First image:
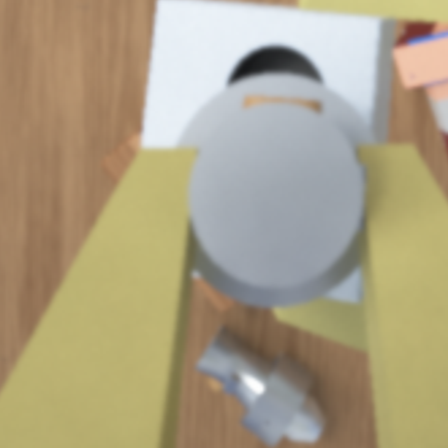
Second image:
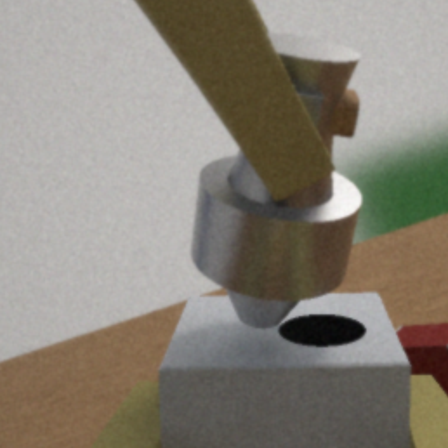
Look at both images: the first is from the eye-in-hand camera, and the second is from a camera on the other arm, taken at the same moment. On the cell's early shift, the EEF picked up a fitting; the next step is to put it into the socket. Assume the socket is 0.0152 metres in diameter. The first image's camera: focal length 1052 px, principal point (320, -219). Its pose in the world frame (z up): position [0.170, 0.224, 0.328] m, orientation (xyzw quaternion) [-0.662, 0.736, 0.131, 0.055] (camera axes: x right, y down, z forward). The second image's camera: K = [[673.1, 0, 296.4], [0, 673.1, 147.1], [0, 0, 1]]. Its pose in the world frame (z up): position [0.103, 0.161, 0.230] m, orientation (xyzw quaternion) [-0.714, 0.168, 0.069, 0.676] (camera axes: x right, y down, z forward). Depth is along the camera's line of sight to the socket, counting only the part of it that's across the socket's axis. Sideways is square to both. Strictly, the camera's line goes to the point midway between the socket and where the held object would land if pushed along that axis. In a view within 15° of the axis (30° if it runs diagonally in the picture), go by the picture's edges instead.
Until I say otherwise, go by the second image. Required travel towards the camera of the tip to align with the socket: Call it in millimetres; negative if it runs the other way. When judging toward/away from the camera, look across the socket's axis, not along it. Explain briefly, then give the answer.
The second image: tip at (259, 314), socket at (322, 329)
The first image: tip at (276, 182), socket at (275, 98)
Let g be the gap along the axis, d the offset away from the second image's camera, and s the offset to the right in the second image
s ≈ -10.7 mm
In the second image it looks 2.4 mm out along the axis: 0.93 g + 0.36 d + 0.02 s = 2.4
In the first image it looks 3.5 mm out along the axis: 0.26 g + 0.87 d - 0.42 s = 3.5
Solving: g = 3.7 mm, d = -2.2 mm
Answer: -2.2
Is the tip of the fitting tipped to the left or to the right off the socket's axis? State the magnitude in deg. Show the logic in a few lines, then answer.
Tip at (259, 314)
30 mm back along its center line: (286, 149)
If it were straight, that would be at (256, 137)
The difference has a component of 31.5 px to the right
At about 6.28 px/mm, that's 31.5 / 6.28 = 5.0 mm
Its back end leans asin(5.0 / 30) = 10° that way, so its tip points to the left
Answer: 10° left
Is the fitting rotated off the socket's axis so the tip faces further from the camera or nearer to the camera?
further
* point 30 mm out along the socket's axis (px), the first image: (210, 122)
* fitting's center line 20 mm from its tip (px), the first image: (276, 185)
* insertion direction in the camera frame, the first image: [0.21, 0.20, 0.96]
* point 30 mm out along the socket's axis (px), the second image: (320, 157)
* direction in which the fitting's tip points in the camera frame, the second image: [-0.16, 0.93, 0.33]
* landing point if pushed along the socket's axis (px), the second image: (259, 335)
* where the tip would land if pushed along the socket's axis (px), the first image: (283, 178)
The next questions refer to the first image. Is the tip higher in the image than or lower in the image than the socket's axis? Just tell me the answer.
lower
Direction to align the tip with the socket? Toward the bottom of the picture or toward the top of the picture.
up
